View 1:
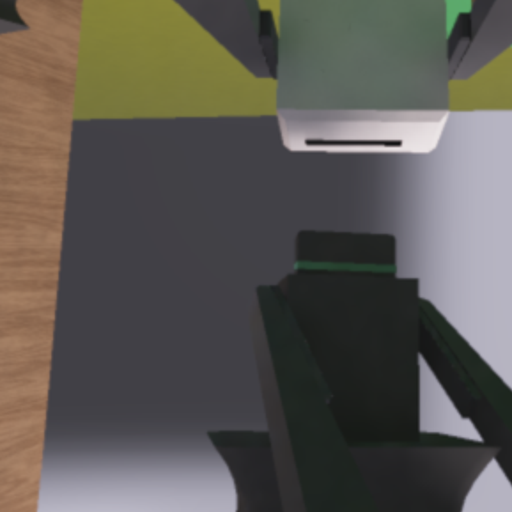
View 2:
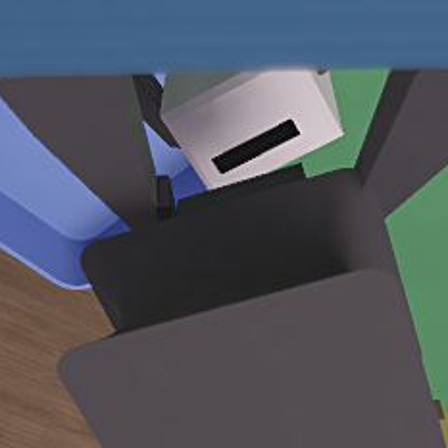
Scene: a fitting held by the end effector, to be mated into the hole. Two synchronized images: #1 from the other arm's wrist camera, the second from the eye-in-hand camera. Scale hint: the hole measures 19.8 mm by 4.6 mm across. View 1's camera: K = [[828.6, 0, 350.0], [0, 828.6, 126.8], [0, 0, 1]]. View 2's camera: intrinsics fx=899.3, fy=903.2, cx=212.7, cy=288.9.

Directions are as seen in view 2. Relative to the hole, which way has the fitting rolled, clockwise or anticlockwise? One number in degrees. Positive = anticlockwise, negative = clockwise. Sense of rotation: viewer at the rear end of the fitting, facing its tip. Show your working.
Across its tip, its midline runs from (208, 207) to (296, 181)
Matched to the hole, that would run from (212, 213) to (293, 174)
So it's rolled about 11° clockwise
=> -11
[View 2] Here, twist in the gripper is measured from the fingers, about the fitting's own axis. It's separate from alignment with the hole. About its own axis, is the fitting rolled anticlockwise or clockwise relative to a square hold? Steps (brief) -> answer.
Across its tip, its midline runs from (208, 207) to (296, 181)
Square in the fingers, that would run from (206, 195) to (298, 193)
So it's rolled about 18° anticlockwise
=> Anticlockwise
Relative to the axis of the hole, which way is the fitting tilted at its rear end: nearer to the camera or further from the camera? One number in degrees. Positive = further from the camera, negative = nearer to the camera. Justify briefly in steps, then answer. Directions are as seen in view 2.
Tip at (252, 194)
50 mm back along its center line: (260, 362)
If it were straight, that would be at (260, 358)
The difference has a component of 3.5 px further from the camera
At about 4.86 px/mm, that's 3.5 / 4.86 = 0.7 mm
Its rear end leans asin(0.7 / 50) = 1° that way, so its tip points nearer to the camera
=> +1
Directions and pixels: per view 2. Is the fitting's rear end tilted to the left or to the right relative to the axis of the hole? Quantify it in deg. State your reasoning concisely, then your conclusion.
Tip at (252, 194)
50 mm back along its center line: (260, 362)
If it were straight, that would be at (260, 358)
The difference has a component of 0.2 px to the left
At about 6.41 px/mm, that's 0.2 / 6.41 = 0.0 mm
Its rear end leans asin(0.0 / 50) = 0° that way
=> 0 degrees
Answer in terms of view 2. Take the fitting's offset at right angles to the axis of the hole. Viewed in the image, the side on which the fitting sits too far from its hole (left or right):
Left
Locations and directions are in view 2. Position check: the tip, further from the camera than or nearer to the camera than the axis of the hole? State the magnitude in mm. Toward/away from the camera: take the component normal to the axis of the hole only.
Further, 0.7 mm
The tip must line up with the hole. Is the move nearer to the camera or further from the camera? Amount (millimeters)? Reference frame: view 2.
Nearer, 0.7 mm
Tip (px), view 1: (345, 234)
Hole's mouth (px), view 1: (353, 143)
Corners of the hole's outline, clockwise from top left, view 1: (304, 139), (403, 140), (401, 146), (305, 145)
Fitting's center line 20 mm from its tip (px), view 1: (344, 338)
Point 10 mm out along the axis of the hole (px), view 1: (353, 190)
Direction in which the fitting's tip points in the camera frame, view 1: [0.01, -0.96, 0.29]
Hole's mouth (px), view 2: (255, 147)
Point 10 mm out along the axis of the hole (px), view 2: (256, 169)
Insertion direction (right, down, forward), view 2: [0.01, -0.60, 0.80]
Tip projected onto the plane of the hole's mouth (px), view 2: (249, 150)
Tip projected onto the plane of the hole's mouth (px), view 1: (346, 143)
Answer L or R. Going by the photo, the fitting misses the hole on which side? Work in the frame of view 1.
L
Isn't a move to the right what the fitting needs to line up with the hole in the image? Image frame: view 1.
Yes
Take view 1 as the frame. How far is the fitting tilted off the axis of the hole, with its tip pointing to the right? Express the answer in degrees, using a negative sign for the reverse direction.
0
